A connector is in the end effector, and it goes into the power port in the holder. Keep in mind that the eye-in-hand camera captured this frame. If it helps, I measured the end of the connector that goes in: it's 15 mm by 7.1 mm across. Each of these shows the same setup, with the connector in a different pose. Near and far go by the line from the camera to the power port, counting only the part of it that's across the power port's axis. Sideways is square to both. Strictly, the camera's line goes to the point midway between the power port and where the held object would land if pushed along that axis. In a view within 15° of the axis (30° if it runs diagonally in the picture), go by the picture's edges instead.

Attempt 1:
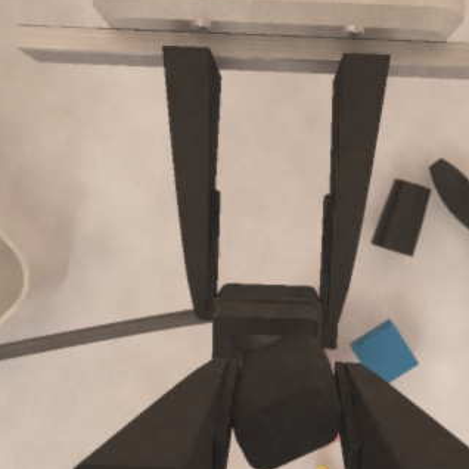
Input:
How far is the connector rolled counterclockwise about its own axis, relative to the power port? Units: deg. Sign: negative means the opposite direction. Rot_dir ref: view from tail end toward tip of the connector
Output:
+28

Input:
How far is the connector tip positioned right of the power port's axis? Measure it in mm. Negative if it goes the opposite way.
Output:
+4.5

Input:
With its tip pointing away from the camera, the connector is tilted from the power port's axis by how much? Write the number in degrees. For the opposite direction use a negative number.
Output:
0

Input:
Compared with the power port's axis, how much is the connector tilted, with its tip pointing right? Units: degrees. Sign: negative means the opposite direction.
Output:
0

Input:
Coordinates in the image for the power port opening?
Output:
(264, 351)

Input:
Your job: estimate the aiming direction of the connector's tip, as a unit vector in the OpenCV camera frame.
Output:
[0.00, -0.15, 0.99]

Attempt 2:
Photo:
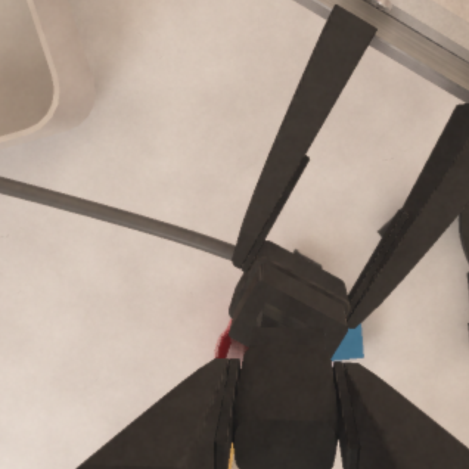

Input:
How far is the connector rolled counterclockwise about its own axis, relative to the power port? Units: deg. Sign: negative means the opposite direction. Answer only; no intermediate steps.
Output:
+28

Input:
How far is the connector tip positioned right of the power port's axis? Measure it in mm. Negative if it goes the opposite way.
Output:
0.0

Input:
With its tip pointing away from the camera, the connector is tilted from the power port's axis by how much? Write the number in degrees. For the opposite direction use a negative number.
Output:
-1

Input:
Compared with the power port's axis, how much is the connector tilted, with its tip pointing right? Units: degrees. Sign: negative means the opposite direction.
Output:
0

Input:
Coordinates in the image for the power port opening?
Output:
(288, 331)

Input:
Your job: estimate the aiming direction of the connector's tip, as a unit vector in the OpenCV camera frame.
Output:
[0.02, -0.27, 0.96]

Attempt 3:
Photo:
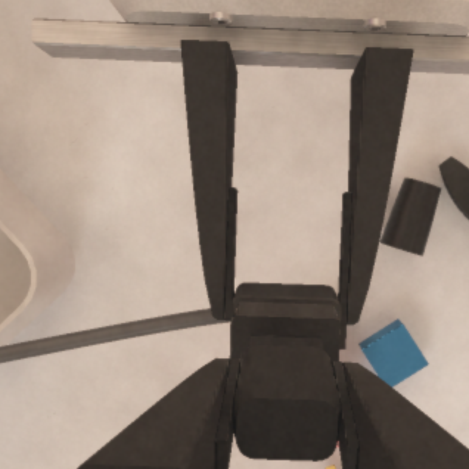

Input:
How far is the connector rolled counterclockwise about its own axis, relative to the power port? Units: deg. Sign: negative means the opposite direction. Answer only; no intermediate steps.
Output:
0

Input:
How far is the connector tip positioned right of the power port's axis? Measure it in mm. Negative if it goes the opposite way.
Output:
0.0

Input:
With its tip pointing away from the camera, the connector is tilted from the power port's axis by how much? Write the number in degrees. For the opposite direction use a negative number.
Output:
0

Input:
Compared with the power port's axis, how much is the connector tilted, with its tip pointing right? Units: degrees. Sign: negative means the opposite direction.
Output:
0

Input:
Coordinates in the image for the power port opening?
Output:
(285, 351)

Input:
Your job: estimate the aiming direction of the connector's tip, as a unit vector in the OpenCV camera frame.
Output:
[0.00, -0.15, 0.99]

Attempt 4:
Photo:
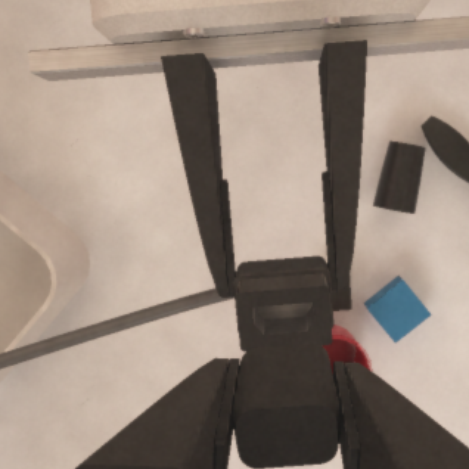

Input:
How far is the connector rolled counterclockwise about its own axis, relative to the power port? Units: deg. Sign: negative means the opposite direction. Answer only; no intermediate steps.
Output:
0

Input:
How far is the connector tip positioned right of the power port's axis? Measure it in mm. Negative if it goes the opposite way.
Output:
+0.1

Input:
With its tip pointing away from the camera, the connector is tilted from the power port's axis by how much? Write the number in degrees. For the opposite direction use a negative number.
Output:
0

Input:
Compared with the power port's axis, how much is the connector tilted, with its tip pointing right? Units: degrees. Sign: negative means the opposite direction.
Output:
0

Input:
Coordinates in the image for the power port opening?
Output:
(284, 319)

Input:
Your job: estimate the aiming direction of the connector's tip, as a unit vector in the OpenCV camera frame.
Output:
[0.00, -0.20, 0.98]

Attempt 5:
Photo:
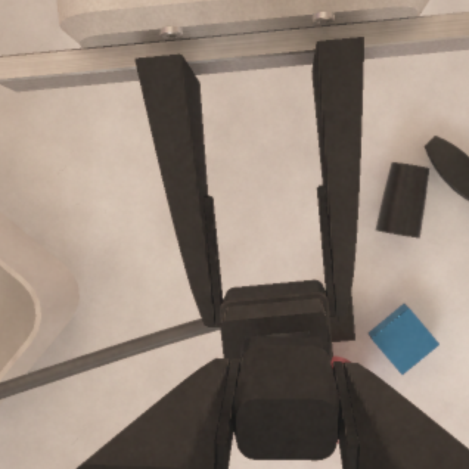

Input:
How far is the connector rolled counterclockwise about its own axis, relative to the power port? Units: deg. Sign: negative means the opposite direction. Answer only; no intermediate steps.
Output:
-6

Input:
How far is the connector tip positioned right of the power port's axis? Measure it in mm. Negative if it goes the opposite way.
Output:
+2.1

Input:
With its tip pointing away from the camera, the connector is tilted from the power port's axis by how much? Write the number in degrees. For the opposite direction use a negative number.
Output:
0

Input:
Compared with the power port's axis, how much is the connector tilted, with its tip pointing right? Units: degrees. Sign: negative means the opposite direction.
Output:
0

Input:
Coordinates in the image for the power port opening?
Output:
(275, 350)

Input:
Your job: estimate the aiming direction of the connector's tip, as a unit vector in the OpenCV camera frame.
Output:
[0.00, -0.15, 0.99]

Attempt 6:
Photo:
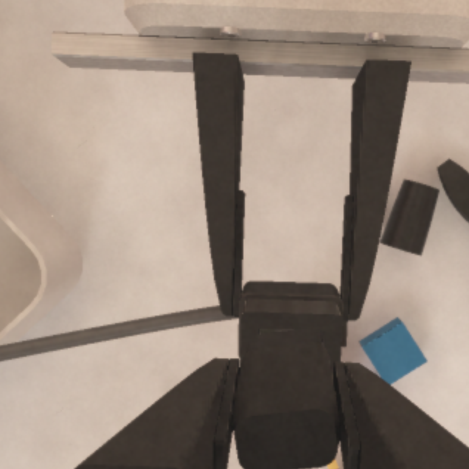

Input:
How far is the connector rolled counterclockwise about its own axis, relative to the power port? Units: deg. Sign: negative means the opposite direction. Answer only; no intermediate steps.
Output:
+9

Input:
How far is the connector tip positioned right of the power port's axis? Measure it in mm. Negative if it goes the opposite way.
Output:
-1.1

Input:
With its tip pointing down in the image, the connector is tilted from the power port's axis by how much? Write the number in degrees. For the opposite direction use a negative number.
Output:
-4

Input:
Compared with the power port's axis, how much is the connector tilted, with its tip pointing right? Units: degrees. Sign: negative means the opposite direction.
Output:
0

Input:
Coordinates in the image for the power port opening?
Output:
(291, 345)

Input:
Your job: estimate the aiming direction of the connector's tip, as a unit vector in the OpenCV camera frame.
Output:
[0.01, -0.23, 0.97]

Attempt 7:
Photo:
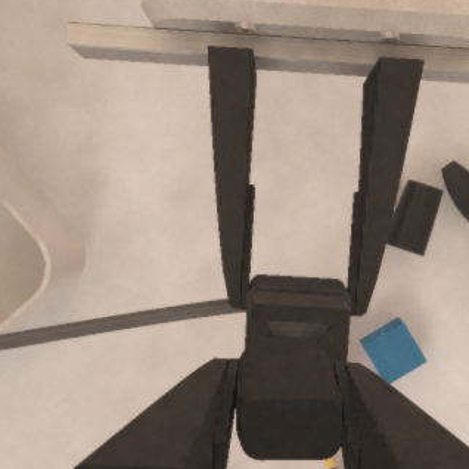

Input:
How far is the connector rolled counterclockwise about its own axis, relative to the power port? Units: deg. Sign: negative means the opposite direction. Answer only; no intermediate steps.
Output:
+3

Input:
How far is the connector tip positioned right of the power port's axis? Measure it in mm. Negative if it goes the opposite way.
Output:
-4.3

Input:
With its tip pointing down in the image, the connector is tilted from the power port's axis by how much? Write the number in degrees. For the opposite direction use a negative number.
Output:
0

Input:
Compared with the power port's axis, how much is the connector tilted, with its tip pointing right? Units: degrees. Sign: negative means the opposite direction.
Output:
-2

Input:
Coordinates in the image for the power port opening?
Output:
(298, 338)

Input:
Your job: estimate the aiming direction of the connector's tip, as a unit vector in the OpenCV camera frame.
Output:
[-0.04, -0.15, 0.99]

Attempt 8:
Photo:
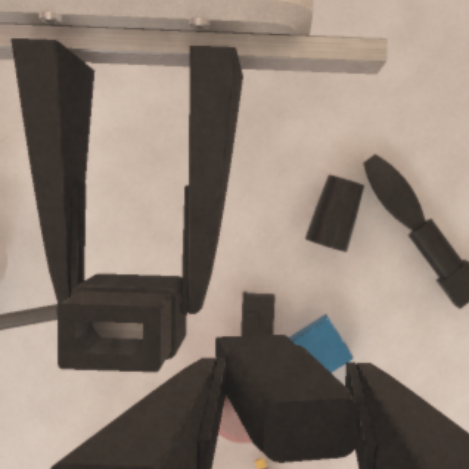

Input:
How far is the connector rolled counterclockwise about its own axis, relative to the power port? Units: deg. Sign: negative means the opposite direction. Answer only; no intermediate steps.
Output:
0

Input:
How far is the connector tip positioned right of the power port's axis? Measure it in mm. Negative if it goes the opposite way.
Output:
+28.1

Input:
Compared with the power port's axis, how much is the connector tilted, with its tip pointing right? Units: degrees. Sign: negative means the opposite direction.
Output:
-14

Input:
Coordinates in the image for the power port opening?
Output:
(109, 338)

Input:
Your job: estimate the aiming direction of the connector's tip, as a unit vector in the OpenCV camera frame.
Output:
[-0.26, -0.17, 0.95]
